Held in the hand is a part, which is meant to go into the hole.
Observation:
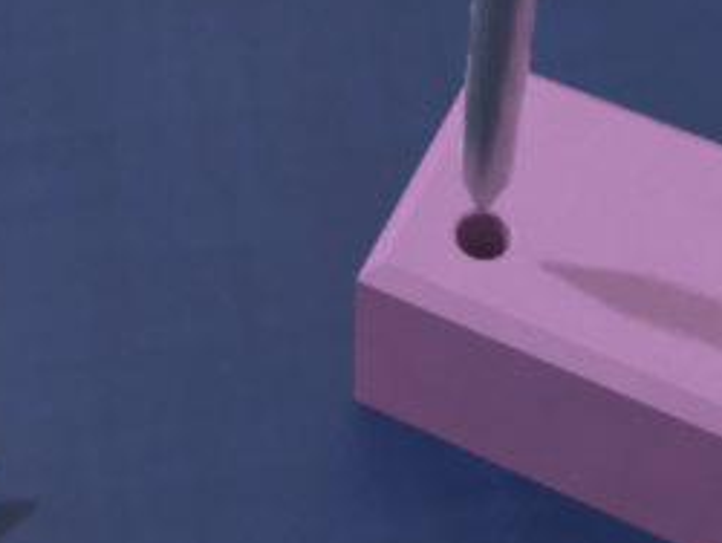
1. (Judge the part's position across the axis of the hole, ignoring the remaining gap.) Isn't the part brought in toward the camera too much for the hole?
Yes
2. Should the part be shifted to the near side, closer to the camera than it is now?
No
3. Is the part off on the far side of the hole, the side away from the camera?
No
